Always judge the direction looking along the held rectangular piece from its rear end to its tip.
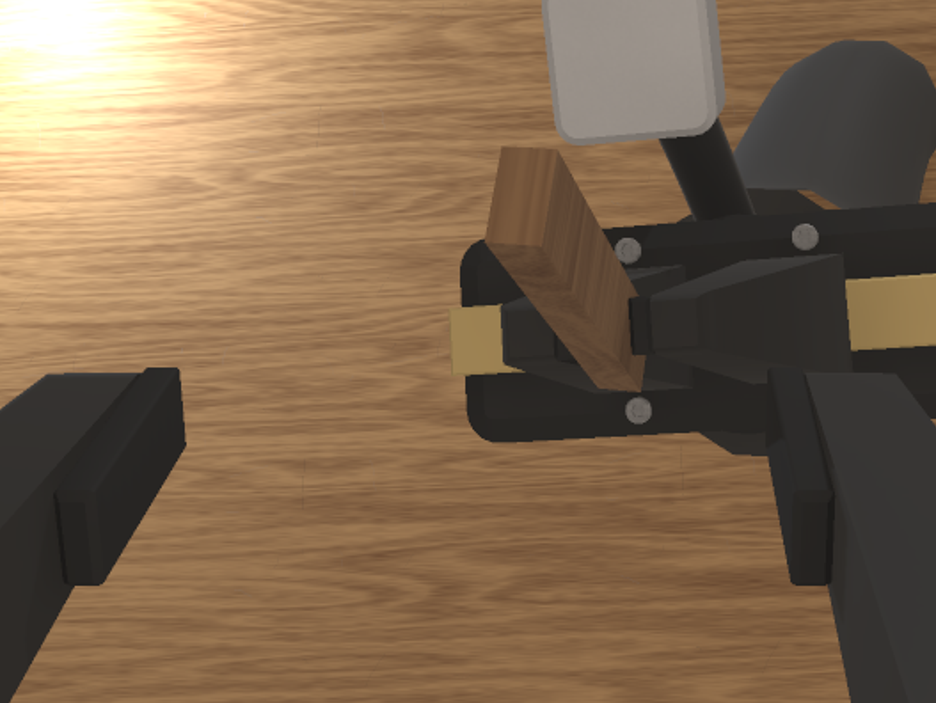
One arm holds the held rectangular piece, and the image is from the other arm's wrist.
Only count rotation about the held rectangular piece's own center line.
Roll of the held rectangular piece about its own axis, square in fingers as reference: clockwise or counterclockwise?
counterclockwise
